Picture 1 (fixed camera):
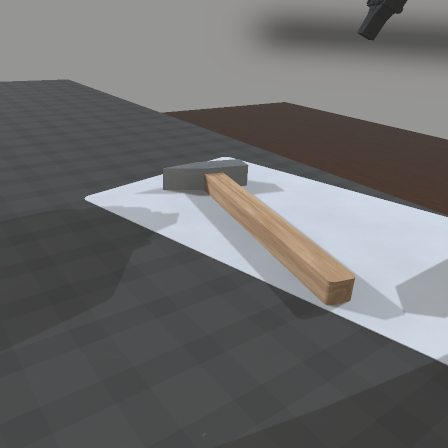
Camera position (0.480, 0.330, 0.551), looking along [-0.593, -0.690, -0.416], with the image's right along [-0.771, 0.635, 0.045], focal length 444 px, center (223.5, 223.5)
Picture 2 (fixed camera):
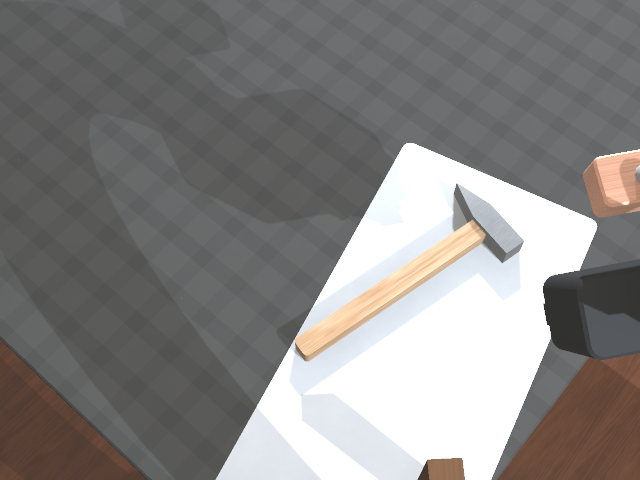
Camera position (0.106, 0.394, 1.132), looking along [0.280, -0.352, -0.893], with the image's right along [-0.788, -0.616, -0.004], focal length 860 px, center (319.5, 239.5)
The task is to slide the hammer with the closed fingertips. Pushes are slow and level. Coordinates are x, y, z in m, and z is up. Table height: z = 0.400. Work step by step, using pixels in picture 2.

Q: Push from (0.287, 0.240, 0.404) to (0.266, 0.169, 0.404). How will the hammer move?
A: Center of mass: (476, 234)
Path: (269, 376) to (337, 330)
The line of the push goes through the center of mass.
That leaves almost no lever to turn it.
Answer: It slides along with almost no turn.
